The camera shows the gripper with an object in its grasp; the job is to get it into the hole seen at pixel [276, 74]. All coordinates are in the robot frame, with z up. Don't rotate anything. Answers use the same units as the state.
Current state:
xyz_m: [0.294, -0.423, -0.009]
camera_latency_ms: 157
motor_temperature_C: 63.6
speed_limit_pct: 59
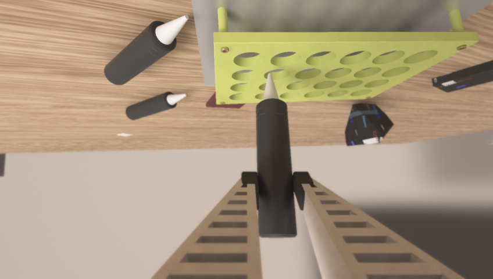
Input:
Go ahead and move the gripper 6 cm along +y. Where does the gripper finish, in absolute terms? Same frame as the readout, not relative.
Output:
[0.294, -0.363, -0.009]
